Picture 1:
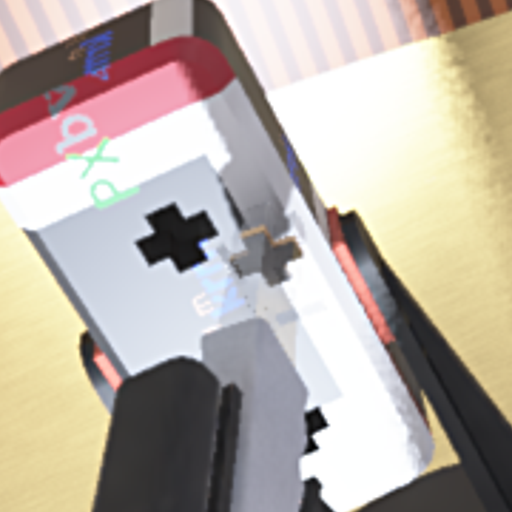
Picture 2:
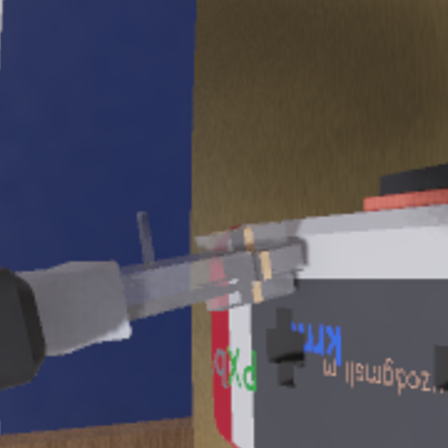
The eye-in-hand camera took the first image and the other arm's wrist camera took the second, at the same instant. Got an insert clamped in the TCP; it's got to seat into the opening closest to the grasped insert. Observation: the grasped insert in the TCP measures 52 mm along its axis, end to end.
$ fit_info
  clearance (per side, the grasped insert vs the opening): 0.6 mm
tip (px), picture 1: (269, 229)
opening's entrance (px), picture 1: (177, 238)
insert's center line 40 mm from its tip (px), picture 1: (243, 497)
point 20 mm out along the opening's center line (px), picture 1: (177, 335)
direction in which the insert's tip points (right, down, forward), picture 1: [-0.09, -0.51, 0.85]
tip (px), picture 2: (282, 257)
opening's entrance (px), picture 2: (285, 347)
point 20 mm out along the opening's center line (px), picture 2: (121, 357)
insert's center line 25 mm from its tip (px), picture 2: (77, 302)
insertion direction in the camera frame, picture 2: [0.79, -0.01, 0.61]
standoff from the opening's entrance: 1.8 mm
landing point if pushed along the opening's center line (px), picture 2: (296, 257)
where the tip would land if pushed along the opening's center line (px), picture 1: (268, 221)
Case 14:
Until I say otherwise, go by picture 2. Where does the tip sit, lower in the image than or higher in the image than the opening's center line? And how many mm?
higher, 10.3 mm
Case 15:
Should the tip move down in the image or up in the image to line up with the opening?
down
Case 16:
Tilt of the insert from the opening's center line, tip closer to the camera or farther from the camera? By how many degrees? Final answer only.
farther, 5°
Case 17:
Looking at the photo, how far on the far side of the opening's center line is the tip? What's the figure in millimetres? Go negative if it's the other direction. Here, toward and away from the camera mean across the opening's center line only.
-3.6
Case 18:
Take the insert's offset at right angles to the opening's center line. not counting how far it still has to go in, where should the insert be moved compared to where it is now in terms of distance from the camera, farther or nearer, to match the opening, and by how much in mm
farther, 3.6 mm
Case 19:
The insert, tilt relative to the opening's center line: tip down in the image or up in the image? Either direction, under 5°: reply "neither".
up
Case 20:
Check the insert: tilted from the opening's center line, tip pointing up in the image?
yes
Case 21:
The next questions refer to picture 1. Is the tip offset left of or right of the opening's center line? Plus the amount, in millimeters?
right, 10.8 mm
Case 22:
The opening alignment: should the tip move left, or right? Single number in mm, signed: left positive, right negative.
10.8
